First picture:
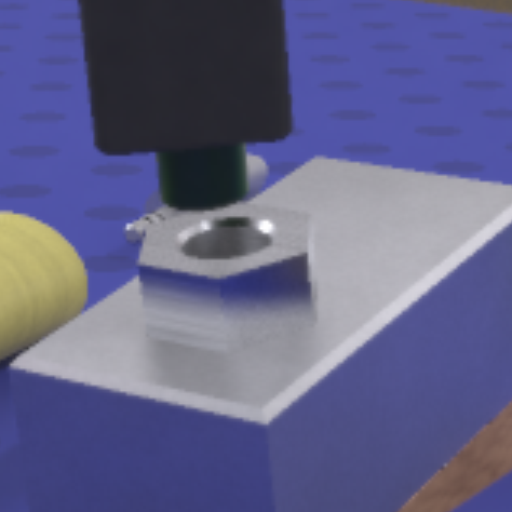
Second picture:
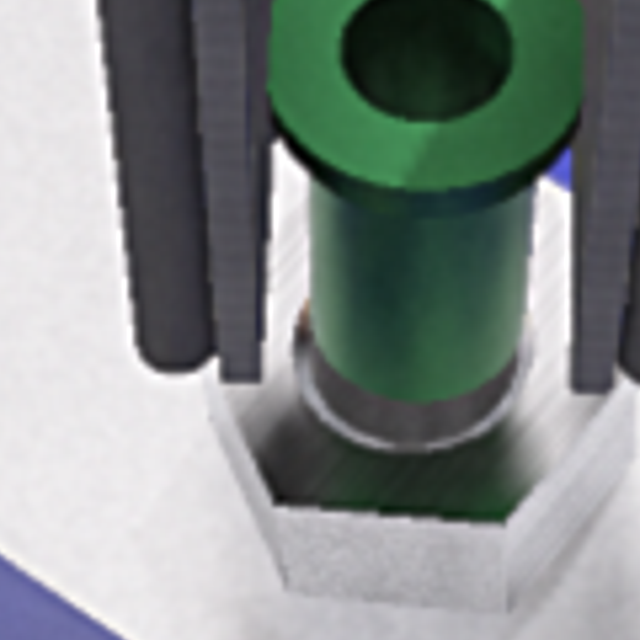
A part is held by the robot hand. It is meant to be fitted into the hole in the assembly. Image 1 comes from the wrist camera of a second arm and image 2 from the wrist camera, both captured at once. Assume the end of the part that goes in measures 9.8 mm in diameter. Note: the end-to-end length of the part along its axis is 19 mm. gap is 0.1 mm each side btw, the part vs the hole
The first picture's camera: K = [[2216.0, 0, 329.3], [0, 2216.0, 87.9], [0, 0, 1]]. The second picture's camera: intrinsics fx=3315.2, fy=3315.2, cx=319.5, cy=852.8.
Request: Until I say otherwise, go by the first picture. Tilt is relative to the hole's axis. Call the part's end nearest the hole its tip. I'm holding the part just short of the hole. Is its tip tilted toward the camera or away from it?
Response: Away from the camera.
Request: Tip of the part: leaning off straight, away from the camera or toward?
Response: Away
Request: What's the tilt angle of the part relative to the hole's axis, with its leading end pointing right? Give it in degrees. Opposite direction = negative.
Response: -1
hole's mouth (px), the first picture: (225, 238)
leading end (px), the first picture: (204, 191)
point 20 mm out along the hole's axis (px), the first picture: (207, 67)
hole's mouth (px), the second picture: (413, 344)
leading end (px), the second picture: (418, 308)
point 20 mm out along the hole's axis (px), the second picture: (391, 90)
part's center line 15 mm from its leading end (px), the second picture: (424, 108)
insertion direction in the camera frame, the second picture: [0.07, 0.38, 0.92]
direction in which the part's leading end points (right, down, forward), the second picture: [0.01, 0.40, 0.92]
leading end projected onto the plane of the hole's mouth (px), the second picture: (423, 376)
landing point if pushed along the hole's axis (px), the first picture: (210, 241)
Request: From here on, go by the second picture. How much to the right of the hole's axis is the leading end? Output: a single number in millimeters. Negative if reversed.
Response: 0.4
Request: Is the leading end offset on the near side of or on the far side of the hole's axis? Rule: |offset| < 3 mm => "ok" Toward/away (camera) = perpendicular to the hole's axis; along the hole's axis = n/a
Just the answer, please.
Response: ok
